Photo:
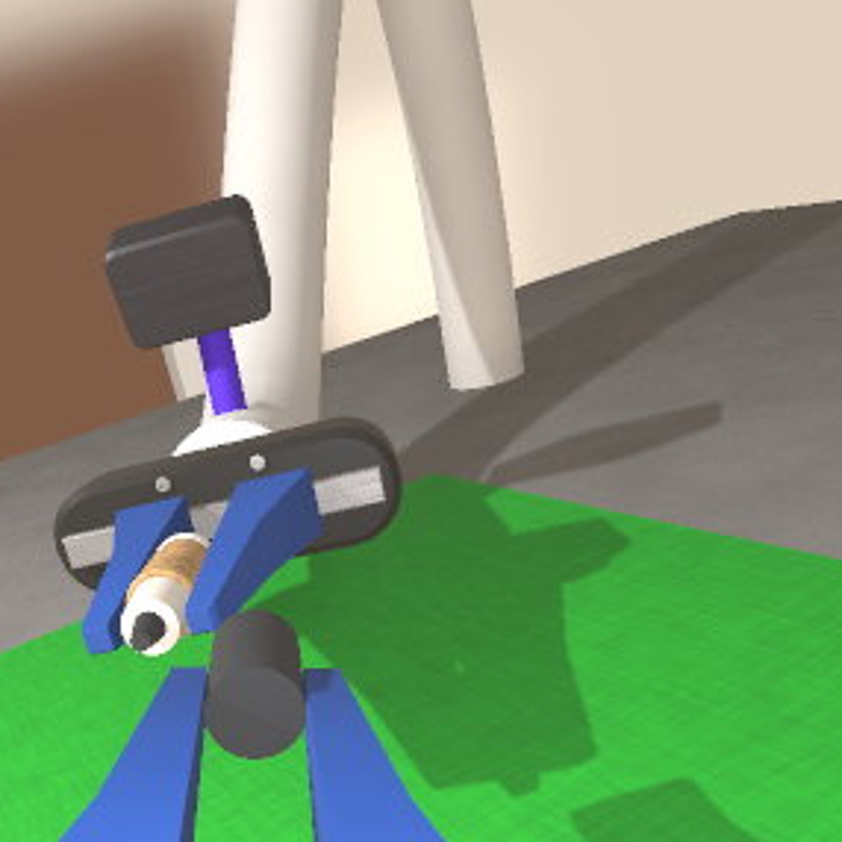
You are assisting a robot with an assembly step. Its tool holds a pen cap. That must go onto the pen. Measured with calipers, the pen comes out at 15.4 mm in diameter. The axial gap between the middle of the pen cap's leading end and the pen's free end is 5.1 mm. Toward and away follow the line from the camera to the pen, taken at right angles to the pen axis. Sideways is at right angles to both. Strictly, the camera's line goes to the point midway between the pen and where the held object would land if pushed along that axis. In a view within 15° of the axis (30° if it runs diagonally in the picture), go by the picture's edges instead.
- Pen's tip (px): [140, 642]
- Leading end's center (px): [255, 650]
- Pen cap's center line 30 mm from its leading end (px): [255, 712]
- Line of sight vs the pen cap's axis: 22°
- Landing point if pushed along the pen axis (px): [258, 641]
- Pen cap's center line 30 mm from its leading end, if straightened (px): [238, 708]
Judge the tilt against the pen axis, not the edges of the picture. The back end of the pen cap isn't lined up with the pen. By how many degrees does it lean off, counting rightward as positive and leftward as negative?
+6°
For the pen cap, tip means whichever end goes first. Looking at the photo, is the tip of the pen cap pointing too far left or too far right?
It's pointing too far left.
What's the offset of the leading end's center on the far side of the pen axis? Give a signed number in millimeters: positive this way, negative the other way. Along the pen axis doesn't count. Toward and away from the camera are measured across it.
-12.2
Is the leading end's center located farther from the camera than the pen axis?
No
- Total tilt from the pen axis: 6°
